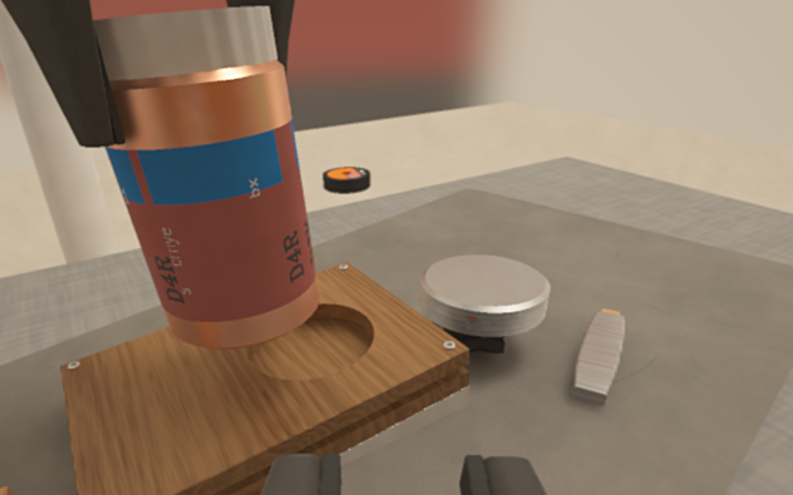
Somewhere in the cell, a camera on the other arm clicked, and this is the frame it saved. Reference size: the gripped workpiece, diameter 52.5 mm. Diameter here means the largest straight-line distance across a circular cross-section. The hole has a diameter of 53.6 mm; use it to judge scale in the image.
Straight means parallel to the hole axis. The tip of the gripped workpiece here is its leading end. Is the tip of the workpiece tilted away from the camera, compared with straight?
No
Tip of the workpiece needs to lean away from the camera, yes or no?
Yes
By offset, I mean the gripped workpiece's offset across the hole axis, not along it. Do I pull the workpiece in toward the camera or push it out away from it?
Push it out away from the camera, 13.7 mm.
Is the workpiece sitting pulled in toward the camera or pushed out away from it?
Pulled in toward the camera, 13.7 mm.
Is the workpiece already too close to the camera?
Yes
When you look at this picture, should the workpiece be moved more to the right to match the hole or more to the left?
right
